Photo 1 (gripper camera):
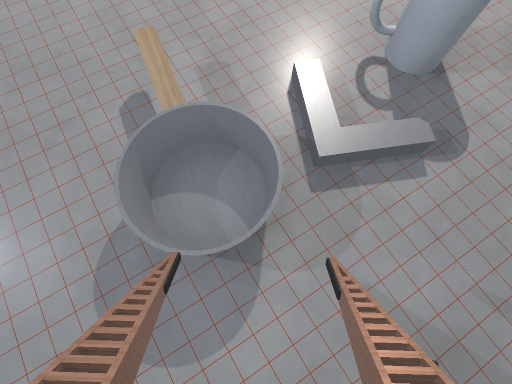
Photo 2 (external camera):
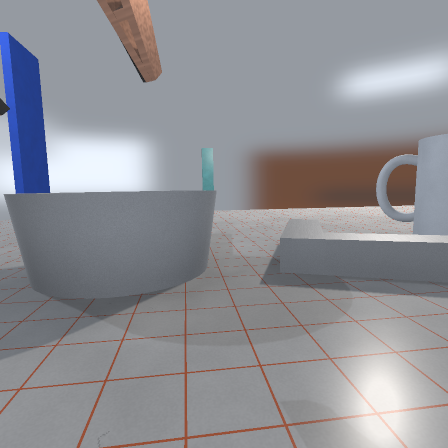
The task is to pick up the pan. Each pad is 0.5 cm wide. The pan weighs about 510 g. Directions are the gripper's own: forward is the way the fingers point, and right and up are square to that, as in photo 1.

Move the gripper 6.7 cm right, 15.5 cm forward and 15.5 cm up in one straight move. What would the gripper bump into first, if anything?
Nothing
